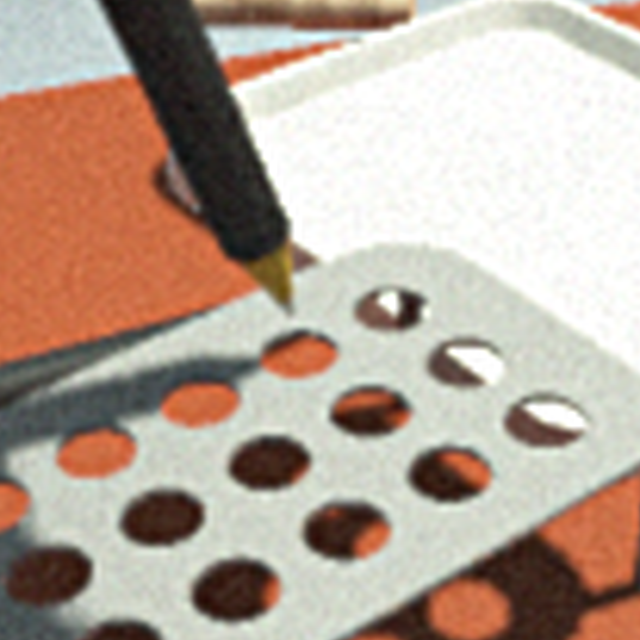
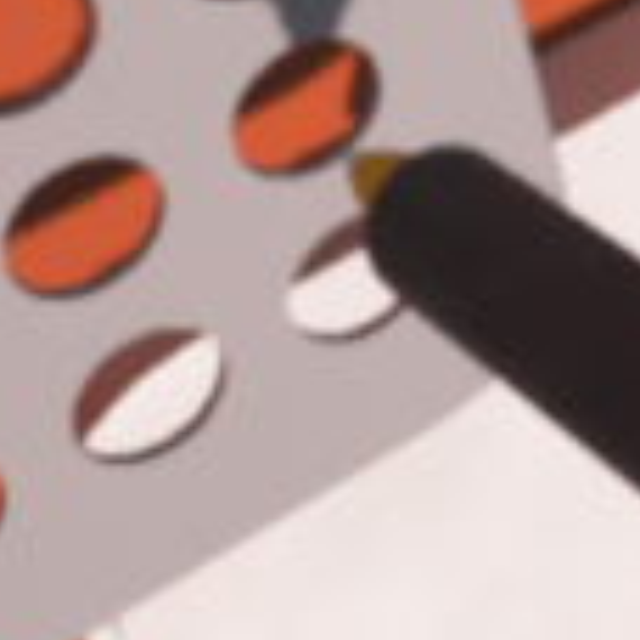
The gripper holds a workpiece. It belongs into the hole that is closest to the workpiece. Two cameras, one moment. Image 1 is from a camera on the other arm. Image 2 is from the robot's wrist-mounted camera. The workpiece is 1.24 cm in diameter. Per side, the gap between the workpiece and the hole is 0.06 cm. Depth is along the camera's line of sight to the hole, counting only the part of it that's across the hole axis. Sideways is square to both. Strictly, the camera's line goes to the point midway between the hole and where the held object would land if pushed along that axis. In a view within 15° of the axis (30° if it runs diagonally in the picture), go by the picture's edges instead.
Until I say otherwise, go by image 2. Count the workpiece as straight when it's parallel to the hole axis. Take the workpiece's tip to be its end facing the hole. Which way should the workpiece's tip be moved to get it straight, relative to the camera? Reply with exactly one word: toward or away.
toward
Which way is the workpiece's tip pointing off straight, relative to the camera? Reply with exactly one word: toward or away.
away
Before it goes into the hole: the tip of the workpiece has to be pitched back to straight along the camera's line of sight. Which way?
Toward the lens
